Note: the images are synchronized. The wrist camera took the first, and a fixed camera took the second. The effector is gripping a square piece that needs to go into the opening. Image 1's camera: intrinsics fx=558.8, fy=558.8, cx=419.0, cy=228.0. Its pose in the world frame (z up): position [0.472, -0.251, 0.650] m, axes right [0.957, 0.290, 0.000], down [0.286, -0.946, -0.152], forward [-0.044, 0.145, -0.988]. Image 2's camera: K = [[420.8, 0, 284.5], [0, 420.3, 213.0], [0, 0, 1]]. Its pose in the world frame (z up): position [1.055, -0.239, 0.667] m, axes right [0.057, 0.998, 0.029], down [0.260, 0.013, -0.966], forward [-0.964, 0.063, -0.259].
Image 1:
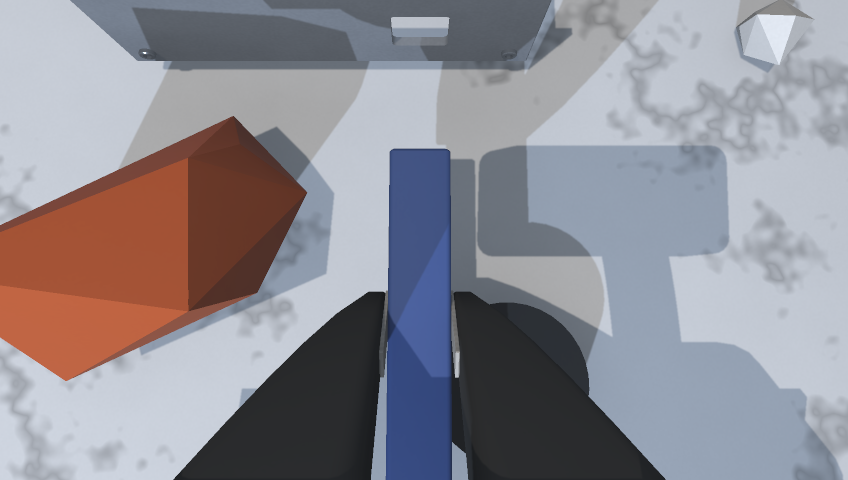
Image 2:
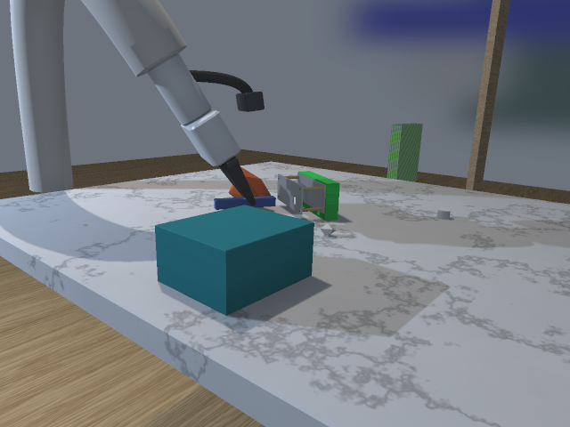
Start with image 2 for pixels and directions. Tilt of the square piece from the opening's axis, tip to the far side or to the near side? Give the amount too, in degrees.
0°
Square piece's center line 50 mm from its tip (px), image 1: (419, 381)
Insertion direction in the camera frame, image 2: [0.94, -0.06, 0.34]
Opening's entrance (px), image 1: (420, 31)
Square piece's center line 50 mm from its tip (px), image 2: (240, 202)
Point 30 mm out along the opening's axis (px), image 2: (274, 200)
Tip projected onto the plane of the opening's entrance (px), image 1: (420, 32)
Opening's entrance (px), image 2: (294, 199)
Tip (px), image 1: (420, 156)
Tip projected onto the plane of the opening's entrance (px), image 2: (294, 199)
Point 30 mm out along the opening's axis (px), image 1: (420, 154)
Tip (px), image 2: (274, 200)
